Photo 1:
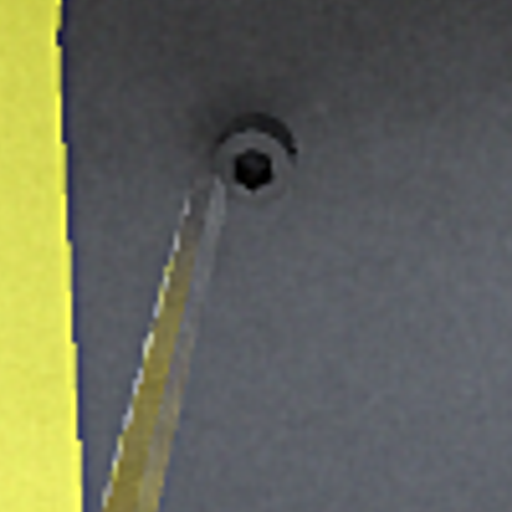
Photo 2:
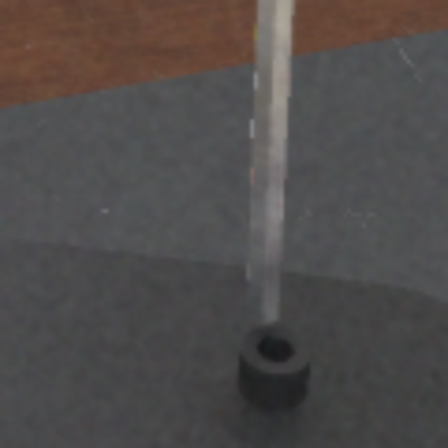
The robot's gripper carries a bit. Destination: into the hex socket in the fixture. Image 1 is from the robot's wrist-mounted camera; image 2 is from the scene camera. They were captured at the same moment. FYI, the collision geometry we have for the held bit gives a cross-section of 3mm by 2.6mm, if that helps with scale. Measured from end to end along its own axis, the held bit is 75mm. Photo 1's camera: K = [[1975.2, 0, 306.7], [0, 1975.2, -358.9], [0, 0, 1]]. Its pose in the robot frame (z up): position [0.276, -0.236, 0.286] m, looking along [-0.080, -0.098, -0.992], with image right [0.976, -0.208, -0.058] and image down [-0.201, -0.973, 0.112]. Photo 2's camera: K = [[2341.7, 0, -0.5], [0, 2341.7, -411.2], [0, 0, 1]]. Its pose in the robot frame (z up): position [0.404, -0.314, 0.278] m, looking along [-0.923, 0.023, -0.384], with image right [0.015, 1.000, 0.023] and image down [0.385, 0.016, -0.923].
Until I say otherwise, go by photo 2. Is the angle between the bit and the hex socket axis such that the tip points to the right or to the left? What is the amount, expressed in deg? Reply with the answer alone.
right, 2 degrees
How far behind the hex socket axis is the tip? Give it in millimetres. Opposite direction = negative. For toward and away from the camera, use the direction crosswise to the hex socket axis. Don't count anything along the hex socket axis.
3.2
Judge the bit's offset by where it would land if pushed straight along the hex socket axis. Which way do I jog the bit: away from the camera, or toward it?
toward
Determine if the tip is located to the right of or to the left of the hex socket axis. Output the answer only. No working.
left
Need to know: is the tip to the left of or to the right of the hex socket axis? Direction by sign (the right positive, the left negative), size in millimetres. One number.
-1.4
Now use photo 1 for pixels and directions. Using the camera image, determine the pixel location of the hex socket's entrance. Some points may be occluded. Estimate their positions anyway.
(252, 169)
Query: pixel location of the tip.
(208, 191)
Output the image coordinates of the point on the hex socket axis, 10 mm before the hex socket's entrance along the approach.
(239, 225)
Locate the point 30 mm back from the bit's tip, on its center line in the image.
(153, 412)
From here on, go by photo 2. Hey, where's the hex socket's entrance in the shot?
(275, 349)
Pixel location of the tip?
(261, 314)
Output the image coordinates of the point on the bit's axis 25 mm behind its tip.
(272, 55)
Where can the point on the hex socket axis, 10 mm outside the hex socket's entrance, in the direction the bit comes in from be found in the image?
(284, 248)
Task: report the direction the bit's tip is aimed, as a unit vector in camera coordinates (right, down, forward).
[0.01, 0.92, 0.38]
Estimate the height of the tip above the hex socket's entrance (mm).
0.7 mm
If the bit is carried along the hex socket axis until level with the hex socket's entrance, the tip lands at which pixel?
(261, 321)
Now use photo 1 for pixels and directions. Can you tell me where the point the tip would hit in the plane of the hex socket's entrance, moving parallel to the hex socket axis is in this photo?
(209, 187)
